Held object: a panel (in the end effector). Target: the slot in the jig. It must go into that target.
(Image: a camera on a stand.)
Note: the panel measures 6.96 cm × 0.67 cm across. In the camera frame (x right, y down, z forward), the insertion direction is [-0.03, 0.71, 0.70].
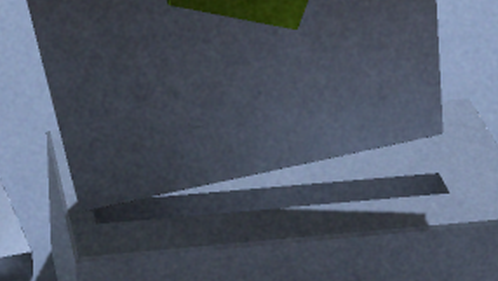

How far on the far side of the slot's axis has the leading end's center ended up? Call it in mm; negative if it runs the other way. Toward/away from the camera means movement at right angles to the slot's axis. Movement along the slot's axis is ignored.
-0.9
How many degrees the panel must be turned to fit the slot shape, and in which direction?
3° counterclockwise
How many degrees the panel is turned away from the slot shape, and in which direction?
3° clockwise
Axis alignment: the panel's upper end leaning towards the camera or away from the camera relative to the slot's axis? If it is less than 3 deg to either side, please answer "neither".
neither
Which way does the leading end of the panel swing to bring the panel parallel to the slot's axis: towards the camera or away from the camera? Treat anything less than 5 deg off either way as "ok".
ok
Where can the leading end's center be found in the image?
(258, 164)
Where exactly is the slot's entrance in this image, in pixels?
(272, 197)
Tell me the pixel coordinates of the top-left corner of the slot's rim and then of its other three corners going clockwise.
(90, 202), (438, 172), (450, 193), (96, 224)
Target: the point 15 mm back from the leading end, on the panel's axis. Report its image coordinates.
(247, 94)
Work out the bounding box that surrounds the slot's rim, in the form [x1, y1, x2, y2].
[90, 172, 450, 224]
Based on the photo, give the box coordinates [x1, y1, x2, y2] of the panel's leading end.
[77, 117, 443, 212]
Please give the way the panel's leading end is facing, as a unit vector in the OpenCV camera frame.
[0.17, 0.73, 0.66]
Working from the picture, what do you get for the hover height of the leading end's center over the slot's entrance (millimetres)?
7.8
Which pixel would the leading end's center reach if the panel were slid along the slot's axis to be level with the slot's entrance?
(255, 199)
